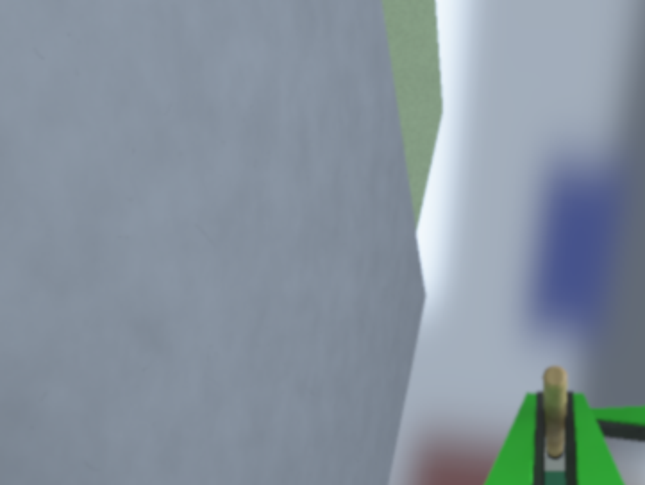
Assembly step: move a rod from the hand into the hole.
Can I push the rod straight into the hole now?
Yes. It's lined up and straight, so push it straight in.
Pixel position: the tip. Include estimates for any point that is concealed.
[554, 448]
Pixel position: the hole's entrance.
[554, 451]
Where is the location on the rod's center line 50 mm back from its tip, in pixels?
[555, 401]
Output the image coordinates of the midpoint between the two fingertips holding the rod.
[555, 415]
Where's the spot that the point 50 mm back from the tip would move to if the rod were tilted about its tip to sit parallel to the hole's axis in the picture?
[555, 400]
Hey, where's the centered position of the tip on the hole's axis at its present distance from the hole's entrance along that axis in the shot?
[554, 448]
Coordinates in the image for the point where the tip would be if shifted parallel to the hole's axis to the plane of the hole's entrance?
[554, 451]
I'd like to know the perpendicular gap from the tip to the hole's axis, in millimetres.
0.1 mm
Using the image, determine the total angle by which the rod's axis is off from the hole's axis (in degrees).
0°
